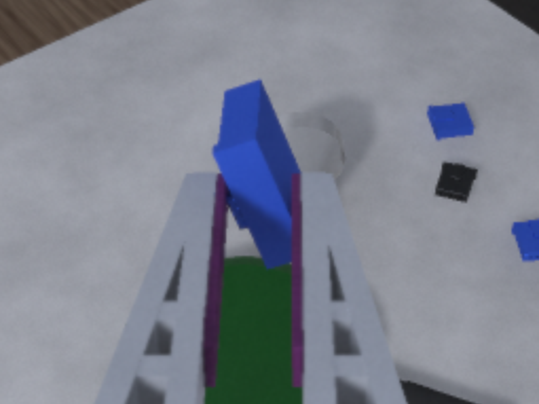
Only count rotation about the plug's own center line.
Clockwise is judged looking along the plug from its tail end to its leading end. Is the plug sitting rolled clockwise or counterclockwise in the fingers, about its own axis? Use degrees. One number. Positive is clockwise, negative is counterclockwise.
-20.7
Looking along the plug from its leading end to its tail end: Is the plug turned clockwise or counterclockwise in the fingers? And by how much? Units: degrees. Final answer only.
Clockwise, 20.7 degrees
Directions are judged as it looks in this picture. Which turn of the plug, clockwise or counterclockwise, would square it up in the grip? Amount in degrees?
Clockwise, 20.7 degrees
